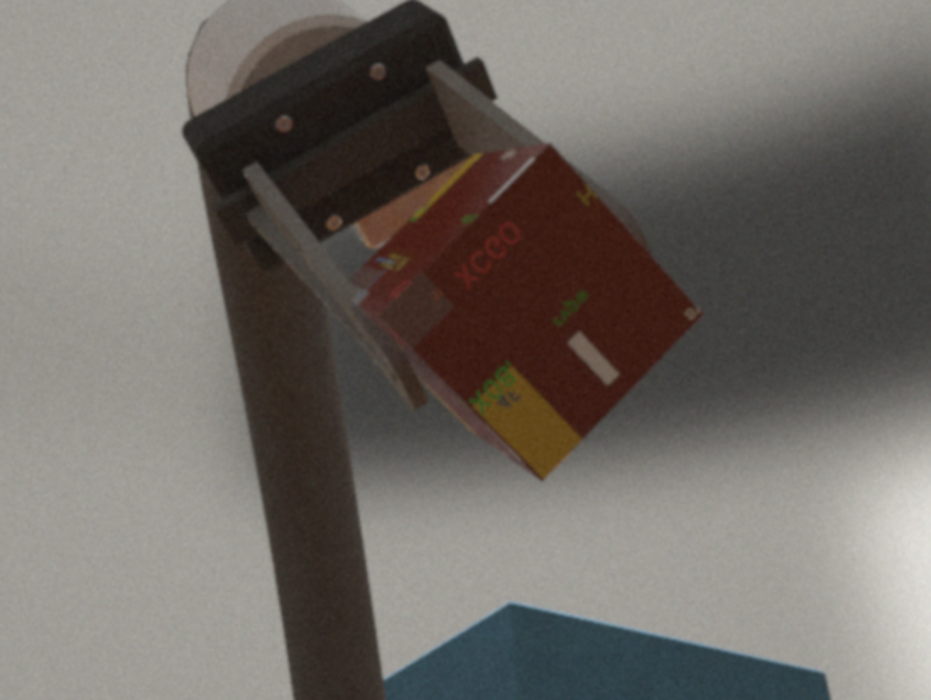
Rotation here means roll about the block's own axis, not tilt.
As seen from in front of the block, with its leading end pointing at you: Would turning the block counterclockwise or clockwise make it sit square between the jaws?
clockwise

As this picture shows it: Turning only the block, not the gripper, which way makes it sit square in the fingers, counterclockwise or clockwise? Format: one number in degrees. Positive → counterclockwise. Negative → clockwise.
-15

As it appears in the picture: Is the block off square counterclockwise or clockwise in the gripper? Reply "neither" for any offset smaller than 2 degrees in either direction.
counterclockwise
